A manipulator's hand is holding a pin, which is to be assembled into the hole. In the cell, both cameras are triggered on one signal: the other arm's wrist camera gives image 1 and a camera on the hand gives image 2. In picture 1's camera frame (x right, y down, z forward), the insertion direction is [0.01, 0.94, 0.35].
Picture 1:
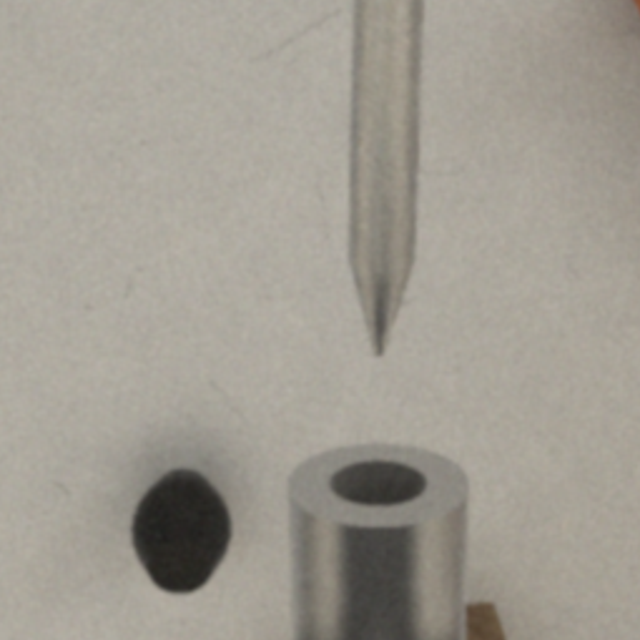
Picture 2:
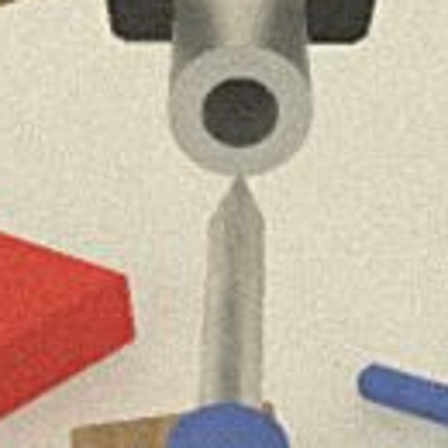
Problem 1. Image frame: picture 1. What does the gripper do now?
Swing the pin's tail end 6° nearer to the camera, pivoting on its tip. Shift the pin 2 mm nearer to the camera. Then slide it straight in.
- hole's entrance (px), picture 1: (378, 482)
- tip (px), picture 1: (379, 355)
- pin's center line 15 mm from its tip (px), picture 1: (384, 148)
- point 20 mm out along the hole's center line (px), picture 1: (378, 222)
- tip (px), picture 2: (239, 177)
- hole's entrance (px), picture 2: (240, 112)
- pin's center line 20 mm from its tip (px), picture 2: (233, 320)
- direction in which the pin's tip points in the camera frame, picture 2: [0.06, -0.64, 0.77]
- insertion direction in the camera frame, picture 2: [0.04, -0.56, 0.83]
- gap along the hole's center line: 9 mm
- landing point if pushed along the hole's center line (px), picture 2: (239, 128)
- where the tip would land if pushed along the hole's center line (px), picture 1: (378, 472)

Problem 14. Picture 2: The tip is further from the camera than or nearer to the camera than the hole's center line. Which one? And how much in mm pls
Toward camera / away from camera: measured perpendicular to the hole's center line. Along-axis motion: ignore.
2 mm further

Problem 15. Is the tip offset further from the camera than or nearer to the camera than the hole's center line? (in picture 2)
further
